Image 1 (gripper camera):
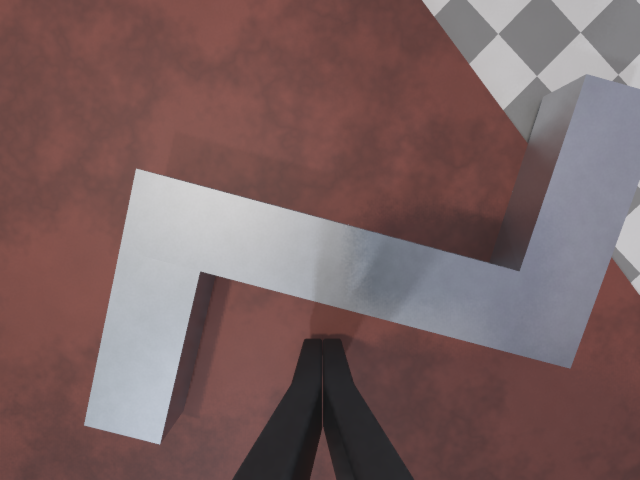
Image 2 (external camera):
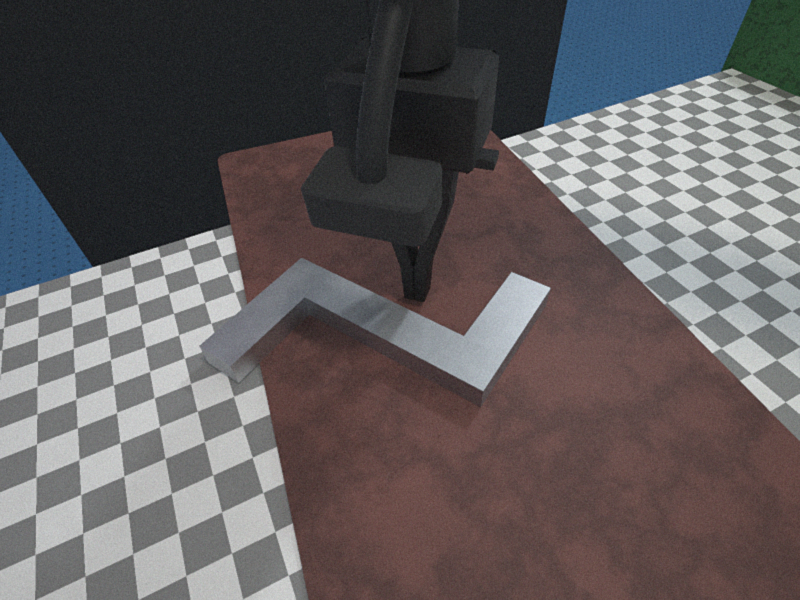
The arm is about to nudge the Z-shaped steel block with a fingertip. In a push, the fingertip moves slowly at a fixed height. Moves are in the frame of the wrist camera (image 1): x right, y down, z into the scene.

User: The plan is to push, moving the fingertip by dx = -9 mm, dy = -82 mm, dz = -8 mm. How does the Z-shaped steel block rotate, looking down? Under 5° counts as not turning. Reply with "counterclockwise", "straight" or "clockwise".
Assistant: clockwise

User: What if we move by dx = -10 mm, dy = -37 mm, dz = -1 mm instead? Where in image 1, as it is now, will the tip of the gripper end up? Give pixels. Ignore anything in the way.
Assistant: [296, 267]
